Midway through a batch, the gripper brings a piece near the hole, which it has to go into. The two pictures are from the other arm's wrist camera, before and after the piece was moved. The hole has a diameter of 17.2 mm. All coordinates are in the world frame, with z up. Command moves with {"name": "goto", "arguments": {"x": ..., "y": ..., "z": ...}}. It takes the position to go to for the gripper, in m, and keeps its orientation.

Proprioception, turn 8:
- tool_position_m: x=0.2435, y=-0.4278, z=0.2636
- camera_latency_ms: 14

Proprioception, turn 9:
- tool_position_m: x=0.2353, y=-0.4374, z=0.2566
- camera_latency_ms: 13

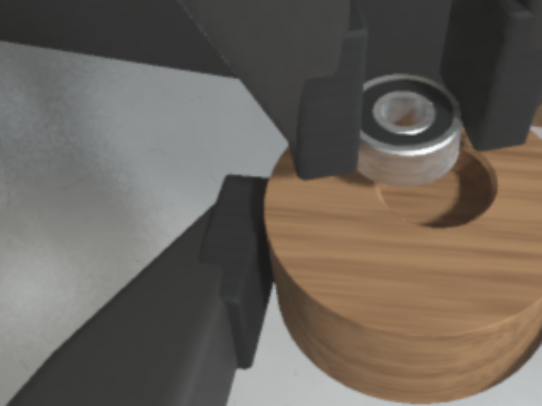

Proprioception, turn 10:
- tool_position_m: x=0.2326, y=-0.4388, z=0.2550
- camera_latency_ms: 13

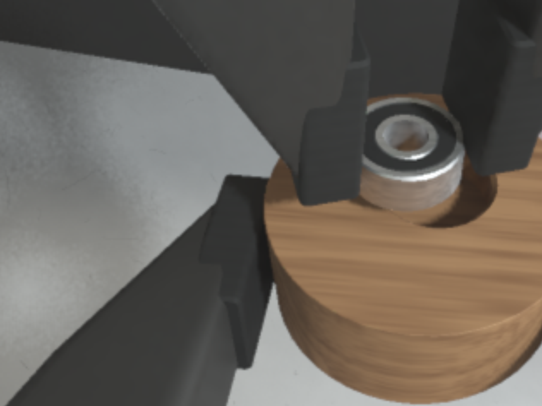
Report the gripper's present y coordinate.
-0.4388 m
